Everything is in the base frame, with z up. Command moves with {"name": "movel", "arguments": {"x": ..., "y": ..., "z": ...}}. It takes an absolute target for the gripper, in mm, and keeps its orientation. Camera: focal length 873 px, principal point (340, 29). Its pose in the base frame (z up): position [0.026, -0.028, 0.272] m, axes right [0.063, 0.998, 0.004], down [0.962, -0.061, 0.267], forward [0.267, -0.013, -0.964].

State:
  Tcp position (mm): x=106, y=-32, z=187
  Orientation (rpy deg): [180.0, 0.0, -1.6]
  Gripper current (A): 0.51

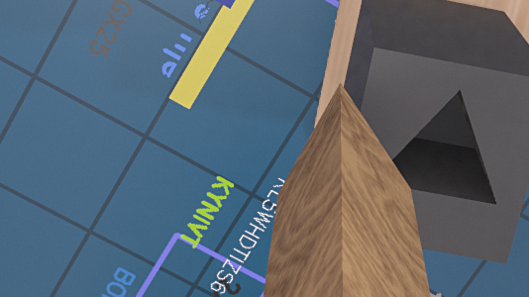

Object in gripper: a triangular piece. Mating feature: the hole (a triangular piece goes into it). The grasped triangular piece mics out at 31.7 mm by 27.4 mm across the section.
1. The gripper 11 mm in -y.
{"name": "movel", "arguments": {"x": 106, "y": -43, "z": 187}}

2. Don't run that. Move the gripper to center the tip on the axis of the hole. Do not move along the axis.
{"name": "movel", "arguments": {"x": 112, "y": -8, "z": 187}}
